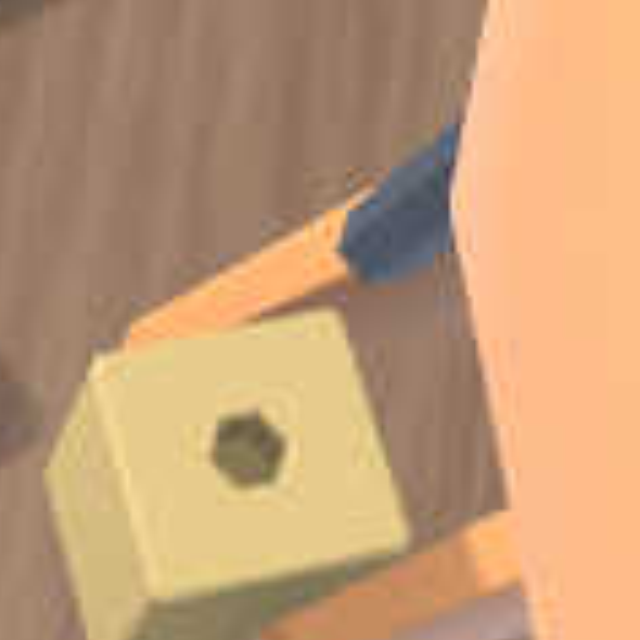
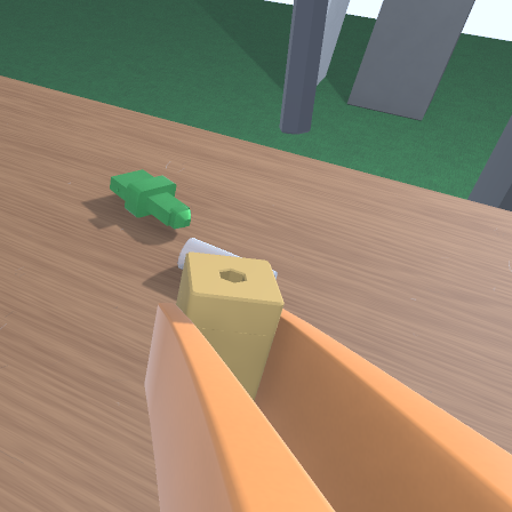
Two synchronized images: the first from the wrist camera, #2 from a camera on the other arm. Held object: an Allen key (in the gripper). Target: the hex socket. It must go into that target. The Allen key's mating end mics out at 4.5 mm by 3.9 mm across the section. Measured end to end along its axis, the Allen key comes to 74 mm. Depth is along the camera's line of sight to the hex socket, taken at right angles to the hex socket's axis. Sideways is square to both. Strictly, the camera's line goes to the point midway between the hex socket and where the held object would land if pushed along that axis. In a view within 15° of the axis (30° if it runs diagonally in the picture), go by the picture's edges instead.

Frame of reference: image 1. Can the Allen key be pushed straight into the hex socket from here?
No. Swing the Allen key's rear end 8 degrees toward the top of the picture, pivoting on its tip. Move the Allen key 2 mm to the left and 4 mm toward the bottom of the picture. Then guide it straight in.
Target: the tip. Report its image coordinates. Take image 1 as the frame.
(376, 245)
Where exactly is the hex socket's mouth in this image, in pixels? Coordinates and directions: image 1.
(251, 450)
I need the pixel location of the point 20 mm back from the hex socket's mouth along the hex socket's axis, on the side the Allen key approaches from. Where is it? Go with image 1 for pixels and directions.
(320, 347)
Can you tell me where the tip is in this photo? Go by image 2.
(294, 130)
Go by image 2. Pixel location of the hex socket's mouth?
(232, 275)
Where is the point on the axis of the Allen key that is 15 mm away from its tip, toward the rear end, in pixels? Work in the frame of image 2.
(308, 18)
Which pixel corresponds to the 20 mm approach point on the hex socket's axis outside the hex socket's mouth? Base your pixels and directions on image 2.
(260, 163)
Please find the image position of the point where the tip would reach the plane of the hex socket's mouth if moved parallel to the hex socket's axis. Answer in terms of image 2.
(252, 285)
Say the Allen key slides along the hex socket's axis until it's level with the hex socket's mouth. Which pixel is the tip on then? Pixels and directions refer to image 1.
(281, 392)
